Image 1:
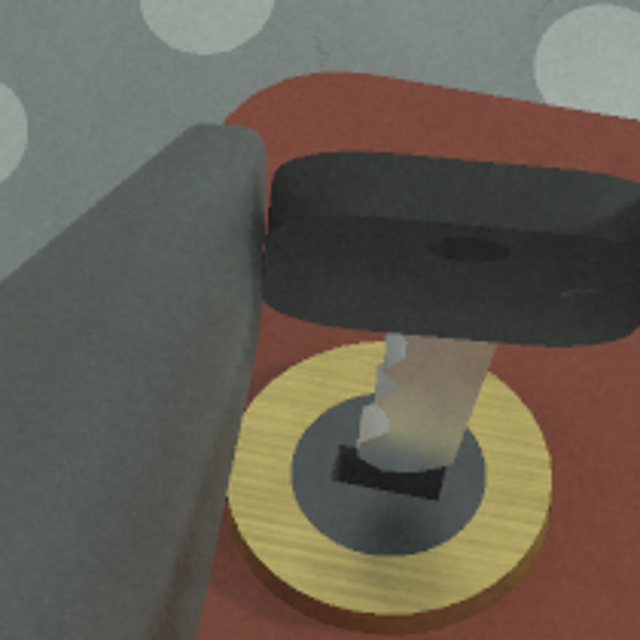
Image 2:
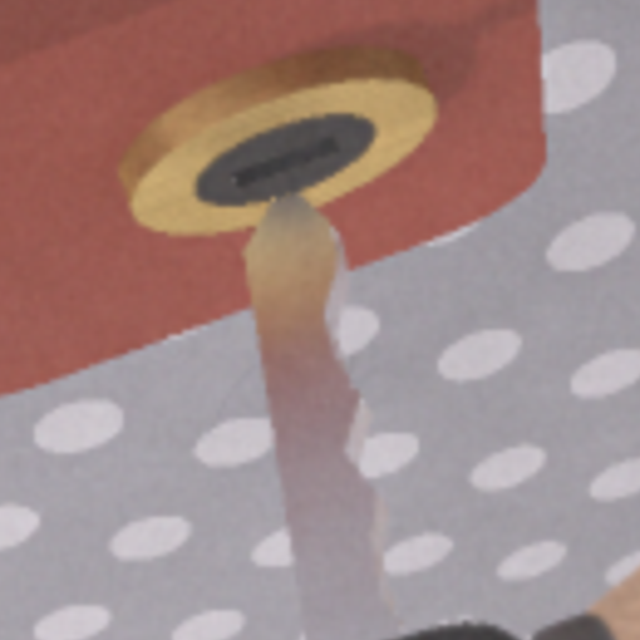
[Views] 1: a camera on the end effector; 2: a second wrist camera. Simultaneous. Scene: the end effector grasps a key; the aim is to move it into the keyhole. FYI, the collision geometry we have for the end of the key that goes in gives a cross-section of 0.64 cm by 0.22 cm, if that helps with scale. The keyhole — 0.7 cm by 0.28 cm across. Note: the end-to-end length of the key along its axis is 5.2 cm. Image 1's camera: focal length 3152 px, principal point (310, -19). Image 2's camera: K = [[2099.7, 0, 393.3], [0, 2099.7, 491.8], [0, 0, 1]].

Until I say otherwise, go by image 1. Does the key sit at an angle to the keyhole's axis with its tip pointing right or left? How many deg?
4° left
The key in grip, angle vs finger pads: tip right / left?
left
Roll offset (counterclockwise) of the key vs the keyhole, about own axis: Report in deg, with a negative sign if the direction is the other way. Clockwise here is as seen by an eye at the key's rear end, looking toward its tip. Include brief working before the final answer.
Across its tip, its midline runs from (382, 452) to (413, 455)
Matched to the keyhole, that would run from (382, 450) to (412, 458)
So it's rolled about 9° counterclockwise
So: 9
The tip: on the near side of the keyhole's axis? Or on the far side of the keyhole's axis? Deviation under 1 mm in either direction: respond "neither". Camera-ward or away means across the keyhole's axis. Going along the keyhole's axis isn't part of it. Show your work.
Image 1: tip at (397, 454), keyhole at (388, 473)
Image 2: tip at (290, 207), keyhole at (285, 161)
Let g be the gap along the axis, d the offset away from image 1's camera, and s the offset to the right in image 1
s ≈ 0.5 mm
In image 1 it looks 1.2 mm out along the axis: 0.56 g + 0.83 d = 1.2
In image 2 it looks 2.8 mm out along the axis: 0.94 g + 0.34 d + 0.07 s = 2.8
Solving: g = 3.2 mm, d = -0.7 mm
So: neither
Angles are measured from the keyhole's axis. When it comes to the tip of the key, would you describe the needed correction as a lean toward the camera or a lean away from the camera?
Toward
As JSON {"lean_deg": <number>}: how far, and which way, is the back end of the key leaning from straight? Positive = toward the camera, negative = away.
{"lean_deg": 21}
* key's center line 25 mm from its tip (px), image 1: (431, 345)
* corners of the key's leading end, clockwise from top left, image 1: (383, 435), (414, 438), (411, 473), (381, 470)
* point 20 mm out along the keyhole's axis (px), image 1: (393, 278)
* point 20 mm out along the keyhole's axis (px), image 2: (390, 448)
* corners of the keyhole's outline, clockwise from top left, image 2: (231, 173), (334, 134), (339, 149), (238, 187)
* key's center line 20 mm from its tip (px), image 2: (337, 473)
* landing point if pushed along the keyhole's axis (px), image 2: (274, 161)
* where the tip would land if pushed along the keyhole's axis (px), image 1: (396, 484)
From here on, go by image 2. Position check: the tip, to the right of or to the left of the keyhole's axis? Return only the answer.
left
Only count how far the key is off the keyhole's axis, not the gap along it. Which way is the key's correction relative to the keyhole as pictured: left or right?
Right
